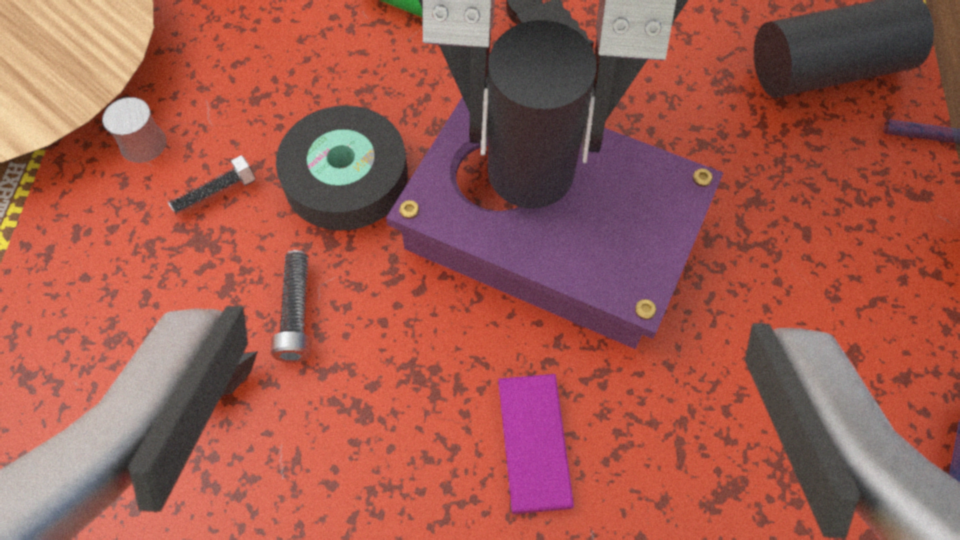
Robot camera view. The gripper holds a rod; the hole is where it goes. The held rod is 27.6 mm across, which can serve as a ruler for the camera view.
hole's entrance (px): (498,171)
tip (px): (531,169)
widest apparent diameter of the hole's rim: 85 px
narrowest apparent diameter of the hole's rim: 70 px
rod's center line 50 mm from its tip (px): (541,74)
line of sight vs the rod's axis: 30 degrees
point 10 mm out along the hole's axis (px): (498,153)
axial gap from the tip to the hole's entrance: 0.0080 m
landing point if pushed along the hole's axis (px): (529,183)

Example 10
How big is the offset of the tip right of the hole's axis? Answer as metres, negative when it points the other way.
0.0106

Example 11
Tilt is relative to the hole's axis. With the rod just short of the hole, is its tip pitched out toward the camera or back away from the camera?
Back away from the camera

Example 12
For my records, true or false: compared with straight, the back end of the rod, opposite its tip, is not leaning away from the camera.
True

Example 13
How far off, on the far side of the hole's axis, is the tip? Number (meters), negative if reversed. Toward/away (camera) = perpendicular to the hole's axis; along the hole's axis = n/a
-0.0041

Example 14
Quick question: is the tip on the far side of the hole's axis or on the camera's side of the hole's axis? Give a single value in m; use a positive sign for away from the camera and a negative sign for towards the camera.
-0.0041
